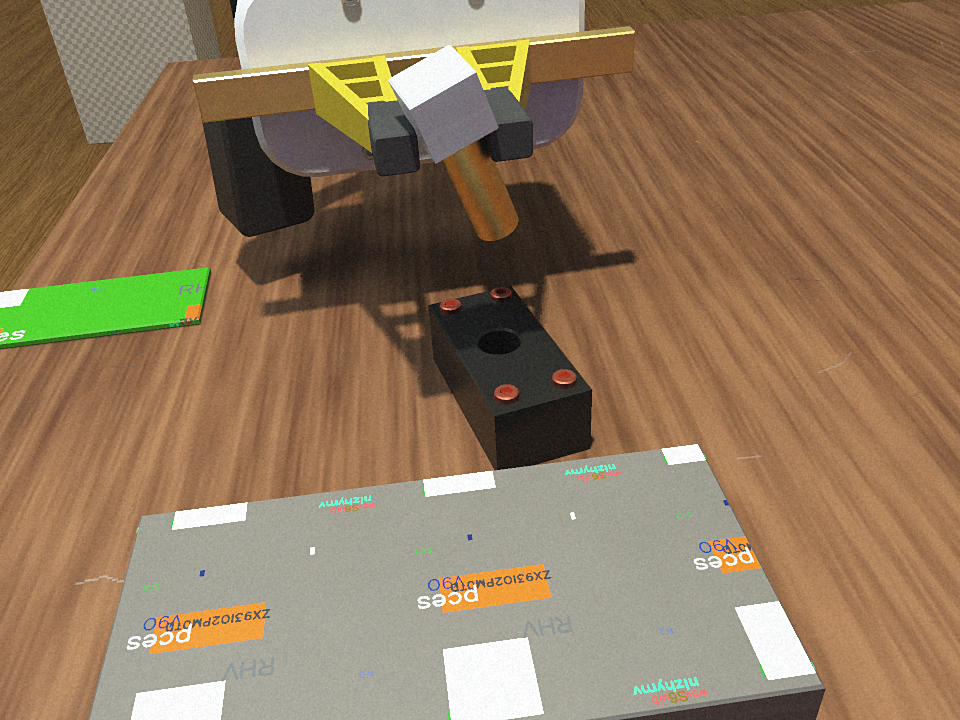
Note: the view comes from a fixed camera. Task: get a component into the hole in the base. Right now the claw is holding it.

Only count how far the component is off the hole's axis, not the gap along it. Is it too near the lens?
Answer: Yes
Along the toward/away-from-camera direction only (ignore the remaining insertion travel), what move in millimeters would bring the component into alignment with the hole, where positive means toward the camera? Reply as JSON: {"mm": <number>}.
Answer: {"mm": -0.8}
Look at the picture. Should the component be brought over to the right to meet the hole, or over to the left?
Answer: left
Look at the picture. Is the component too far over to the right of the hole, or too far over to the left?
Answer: right
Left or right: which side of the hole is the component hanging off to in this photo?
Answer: right
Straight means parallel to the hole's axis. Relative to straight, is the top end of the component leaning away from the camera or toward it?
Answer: It leans 12.9 degrees toward the camera.
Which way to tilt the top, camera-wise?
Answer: Away from the camera.
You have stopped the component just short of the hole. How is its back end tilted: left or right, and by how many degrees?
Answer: Left, 17.1°
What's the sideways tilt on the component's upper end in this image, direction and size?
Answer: Left, 17.1°
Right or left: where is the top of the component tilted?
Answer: left
